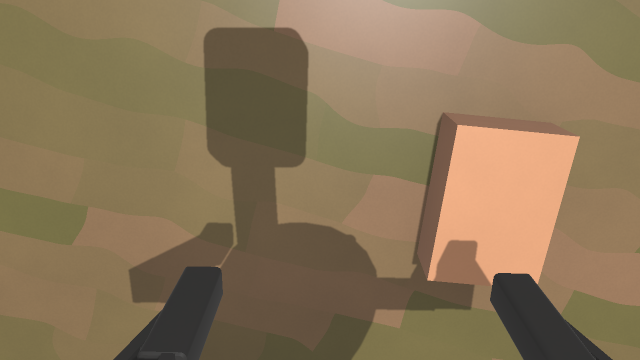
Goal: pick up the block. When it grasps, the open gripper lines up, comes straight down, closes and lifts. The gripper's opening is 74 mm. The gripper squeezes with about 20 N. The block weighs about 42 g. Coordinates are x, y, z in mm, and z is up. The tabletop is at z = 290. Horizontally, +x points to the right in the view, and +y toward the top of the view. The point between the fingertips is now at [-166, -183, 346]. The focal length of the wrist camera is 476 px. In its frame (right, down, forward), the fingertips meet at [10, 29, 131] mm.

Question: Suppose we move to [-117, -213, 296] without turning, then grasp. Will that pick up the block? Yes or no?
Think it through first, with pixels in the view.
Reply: Open fingertips: [377, 280] and [565, 284]
Their height above the table: 6 mm
Way in: clear.
Between the pads: nothing. They close 3 mm to the side of it.
Answer: No
